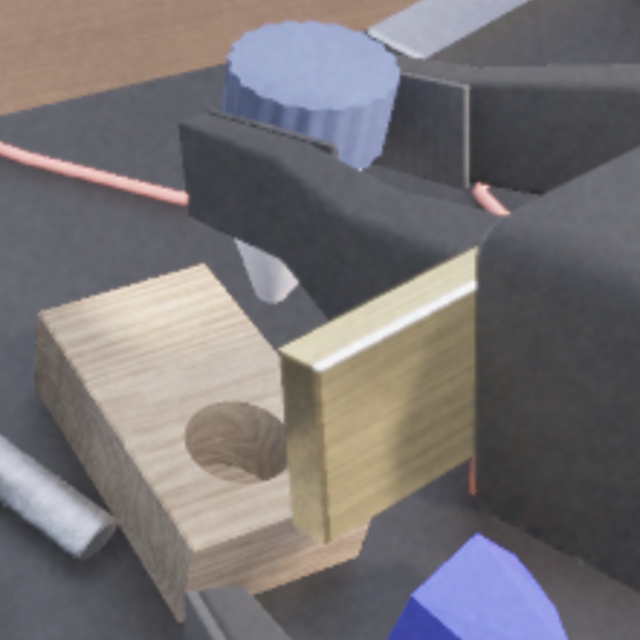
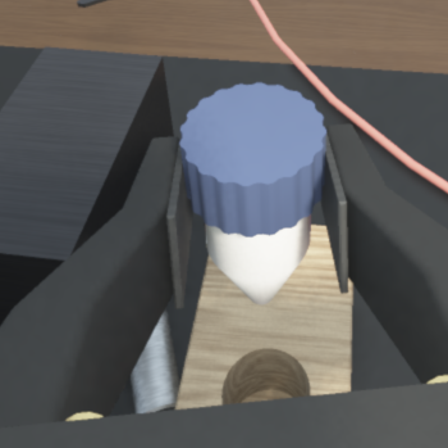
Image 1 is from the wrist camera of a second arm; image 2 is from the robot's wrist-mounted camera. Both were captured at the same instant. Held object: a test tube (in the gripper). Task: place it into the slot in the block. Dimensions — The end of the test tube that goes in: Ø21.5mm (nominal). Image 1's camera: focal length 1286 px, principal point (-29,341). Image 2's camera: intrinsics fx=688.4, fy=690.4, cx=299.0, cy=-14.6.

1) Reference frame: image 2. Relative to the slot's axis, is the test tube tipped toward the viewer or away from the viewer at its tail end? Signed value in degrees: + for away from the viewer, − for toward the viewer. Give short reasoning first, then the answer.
If it were straight, the test tube would be seen about 33° from end-on
It's seen about 35° from end-on
Its tail end leans 35 - 33 = 2° away from the viewer, so its tip points toward the viewer
=> 2
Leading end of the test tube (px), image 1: (270,293)
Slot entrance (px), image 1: (238,441)
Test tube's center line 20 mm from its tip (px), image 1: (286,206)
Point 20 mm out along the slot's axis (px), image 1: (253,375)
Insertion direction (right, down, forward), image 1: [0.01, 0.71, 0.71]
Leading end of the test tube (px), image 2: (261,293)
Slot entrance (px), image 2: (266,392)
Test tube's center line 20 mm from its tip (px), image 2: (258,233)
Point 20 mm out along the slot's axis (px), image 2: (263,349)
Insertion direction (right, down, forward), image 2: [0.00, 0.84, 0.55]
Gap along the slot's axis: 41.6 mm
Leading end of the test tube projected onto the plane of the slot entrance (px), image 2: (267,390)
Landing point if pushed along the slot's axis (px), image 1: (238,439)
